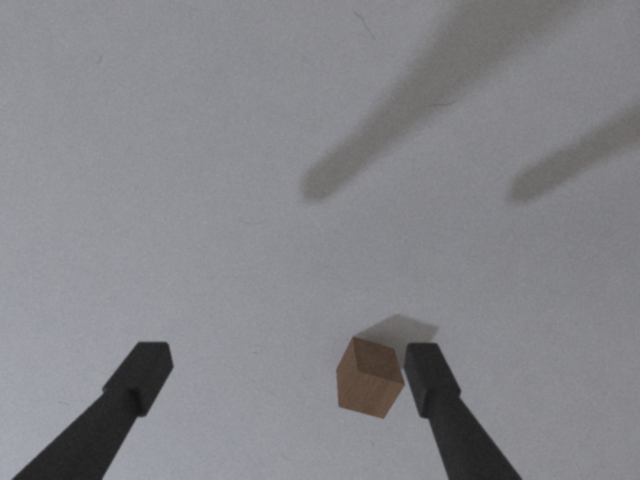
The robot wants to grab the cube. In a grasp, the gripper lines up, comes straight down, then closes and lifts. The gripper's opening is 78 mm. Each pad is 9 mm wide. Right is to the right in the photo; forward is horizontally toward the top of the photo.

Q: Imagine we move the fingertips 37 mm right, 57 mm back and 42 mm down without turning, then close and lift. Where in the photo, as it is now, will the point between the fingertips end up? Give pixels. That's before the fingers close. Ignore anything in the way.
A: (370, 384)

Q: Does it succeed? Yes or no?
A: Yes

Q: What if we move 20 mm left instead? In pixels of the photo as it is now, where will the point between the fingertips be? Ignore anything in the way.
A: (228, 355)

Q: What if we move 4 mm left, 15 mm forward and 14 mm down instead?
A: (280, 294)
